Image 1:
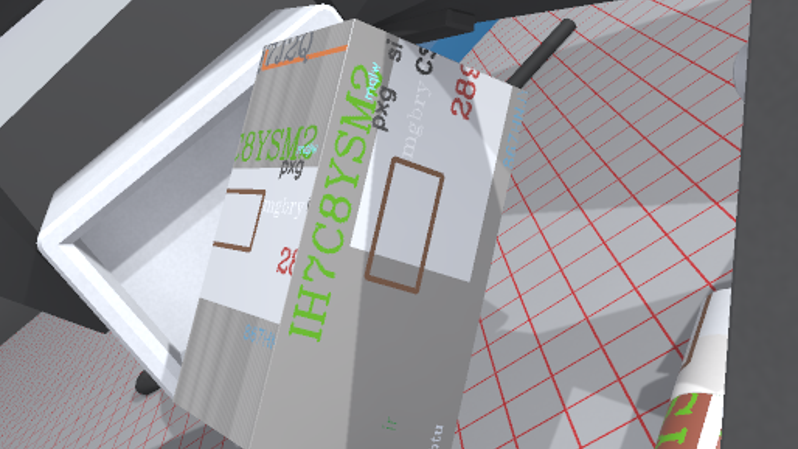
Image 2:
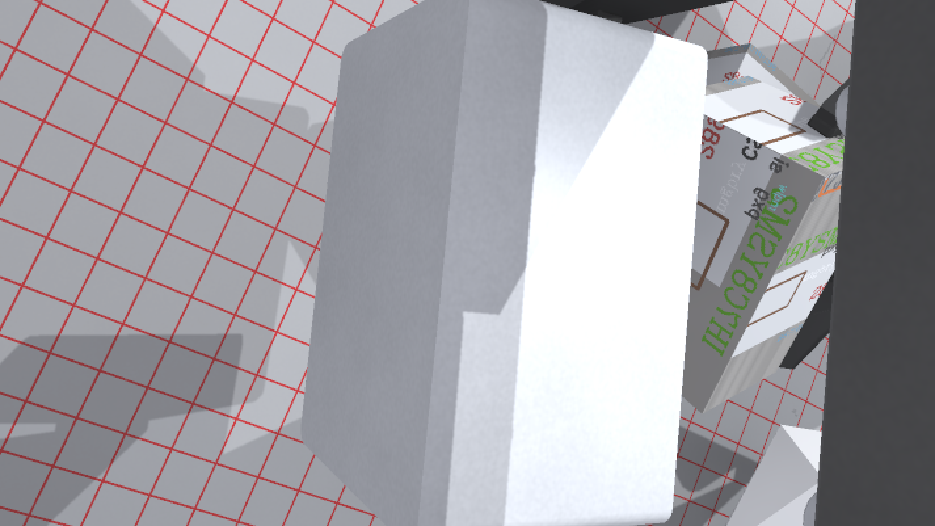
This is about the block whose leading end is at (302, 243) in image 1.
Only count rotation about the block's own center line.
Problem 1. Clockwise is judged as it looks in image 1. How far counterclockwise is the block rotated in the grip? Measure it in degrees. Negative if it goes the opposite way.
-9
